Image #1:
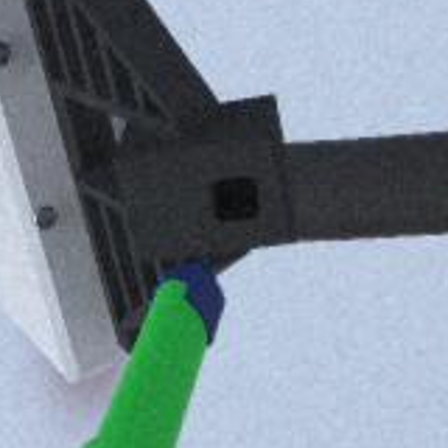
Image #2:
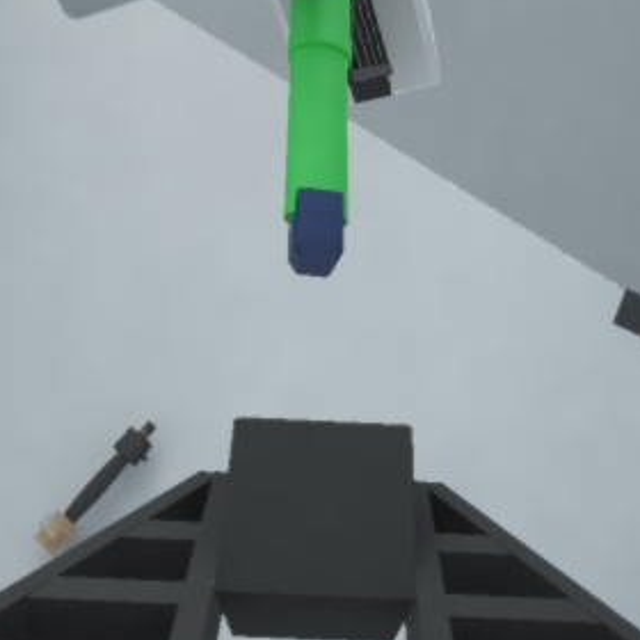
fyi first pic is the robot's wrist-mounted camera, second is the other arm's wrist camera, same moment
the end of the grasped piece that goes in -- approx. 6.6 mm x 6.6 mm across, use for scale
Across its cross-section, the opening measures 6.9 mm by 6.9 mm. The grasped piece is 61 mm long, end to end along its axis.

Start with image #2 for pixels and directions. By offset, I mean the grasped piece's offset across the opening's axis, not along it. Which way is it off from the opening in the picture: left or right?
Left

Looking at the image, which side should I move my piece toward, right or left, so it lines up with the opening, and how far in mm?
Right, 2 mm

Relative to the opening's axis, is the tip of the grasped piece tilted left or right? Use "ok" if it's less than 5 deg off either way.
ok

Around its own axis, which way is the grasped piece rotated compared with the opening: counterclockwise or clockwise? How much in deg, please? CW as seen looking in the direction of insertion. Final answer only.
counterclockwise, 13 deg

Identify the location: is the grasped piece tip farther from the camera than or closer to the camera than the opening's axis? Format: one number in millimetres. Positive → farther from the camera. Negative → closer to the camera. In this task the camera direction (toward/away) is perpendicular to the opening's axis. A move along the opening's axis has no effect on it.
-3

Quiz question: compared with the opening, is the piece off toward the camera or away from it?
Toward it

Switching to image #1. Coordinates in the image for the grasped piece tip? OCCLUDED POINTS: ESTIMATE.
(195, 281)

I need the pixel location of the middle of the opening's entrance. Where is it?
(234, 199)

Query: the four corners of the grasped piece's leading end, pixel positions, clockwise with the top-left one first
(169, 270), (205, 259), (221, 293), (186, 303)

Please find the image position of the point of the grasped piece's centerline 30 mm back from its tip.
(136, 442)

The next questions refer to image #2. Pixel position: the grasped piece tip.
(315, 268)

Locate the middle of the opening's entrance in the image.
(322, 472)

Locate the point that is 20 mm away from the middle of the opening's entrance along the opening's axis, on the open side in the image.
(329, 317)

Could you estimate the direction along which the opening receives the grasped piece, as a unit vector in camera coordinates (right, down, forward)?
[-0.03, 0.79, -0.61]

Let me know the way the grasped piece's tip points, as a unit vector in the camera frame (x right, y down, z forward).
[0.00, 0.85, -0.52]

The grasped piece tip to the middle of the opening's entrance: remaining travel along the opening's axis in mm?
25 mm

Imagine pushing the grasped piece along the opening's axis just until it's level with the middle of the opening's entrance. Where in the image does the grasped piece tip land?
(302, 461)

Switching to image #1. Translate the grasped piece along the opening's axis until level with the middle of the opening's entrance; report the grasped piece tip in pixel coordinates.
(209, 188)
